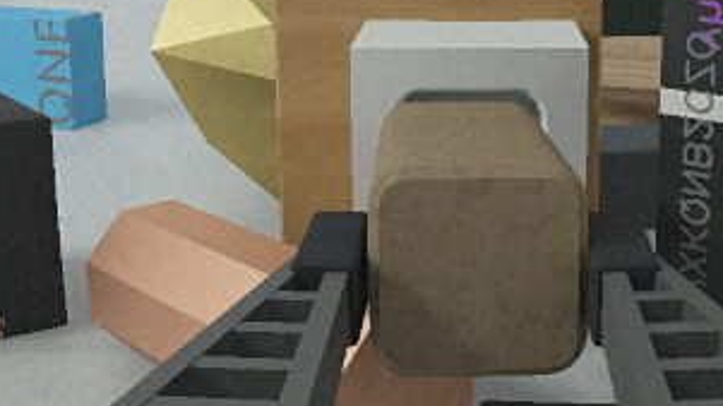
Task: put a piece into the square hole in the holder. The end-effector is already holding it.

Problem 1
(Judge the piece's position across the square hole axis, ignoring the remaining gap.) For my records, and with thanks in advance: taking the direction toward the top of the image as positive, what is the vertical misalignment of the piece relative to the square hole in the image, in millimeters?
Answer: +2.6 mm

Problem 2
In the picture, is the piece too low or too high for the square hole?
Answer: It's too high in the picture.

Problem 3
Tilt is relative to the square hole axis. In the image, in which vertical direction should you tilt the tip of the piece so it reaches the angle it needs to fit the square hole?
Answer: Up

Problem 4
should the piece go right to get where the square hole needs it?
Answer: yes

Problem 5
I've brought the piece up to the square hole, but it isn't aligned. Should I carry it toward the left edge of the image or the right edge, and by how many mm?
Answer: The right edge, 1.4 mm

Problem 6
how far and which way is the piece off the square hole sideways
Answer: 1.4 mm left

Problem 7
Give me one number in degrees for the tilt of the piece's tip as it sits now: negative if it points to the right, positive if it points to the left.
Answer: +3°
